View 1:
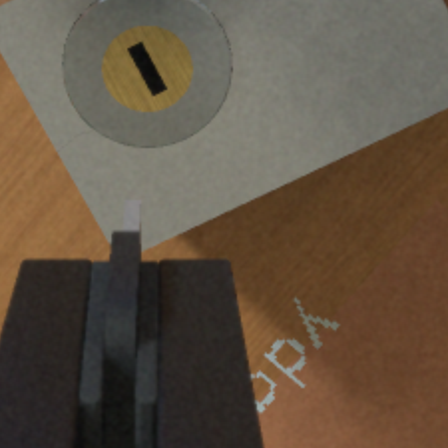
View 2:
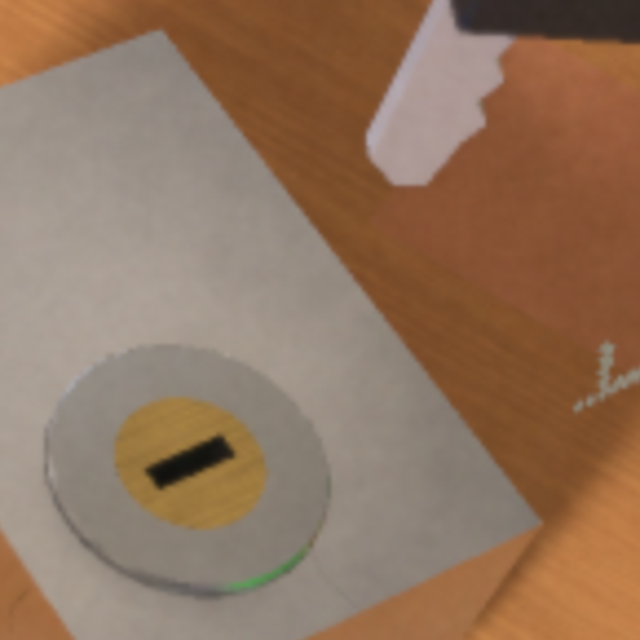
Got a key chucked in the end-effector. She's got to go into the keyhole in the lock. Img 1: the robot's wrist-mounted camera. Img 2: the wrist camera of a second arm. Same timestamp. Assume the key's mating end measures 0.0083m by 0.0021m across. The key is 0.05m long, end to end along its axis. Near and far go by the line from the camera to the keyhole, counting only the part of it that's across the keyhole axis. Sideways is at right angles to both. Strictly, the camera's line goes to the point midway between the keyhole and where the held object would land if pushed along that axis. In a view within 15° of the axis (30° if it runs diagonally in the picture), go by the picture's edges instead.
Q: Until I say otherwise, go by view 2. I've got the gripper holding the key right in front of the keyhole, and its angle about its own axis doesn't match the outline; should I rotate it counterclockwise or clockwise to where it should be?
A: Rotate it 27° counterclockwise.
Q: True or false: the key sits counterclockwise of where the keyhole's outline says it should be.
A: False.
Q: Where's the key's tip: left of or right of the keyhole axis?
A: right
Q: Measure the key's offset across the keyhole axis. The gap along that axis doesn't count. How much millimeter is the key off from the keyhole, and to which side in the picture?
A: 6 mm to the right
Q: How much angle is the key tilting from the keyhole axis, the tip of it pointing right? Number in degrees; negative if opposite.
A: -1
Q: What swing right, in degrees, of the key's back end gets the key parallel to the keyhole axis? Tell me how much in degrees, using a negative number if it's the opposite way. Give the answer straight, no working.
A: -1
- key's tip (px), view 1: (133, 219)
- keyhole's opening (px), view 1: (147, 69)
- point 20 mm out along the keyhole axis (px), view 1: (145, 114)
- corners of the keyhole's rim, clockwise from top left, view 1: (126, 48), (141, 41), (167, 89), (152, 96)
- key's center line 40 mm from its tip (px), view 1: (123, 379)
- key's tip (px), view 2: (406, 174)
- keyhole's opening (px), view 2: (190, 462)
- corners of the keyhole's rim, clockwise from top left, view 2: (143, 468), (221, 434), (237, 456), (158, 491)
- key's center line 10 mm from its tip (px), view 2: (451, 90)
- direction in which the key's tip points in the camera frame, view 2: [-0.17, 0.49, 0.86]
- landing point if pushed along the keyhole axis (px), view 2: (252, 475)
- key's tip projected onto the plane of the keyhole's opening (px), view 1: (139, 103)
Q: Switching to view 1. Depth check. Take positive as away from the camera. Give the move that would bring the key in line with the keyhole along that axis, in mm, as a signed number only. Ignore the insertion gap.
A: -6
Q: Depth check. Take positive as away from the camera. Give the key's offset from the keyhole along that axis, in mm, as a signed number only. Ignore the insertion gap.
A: +6
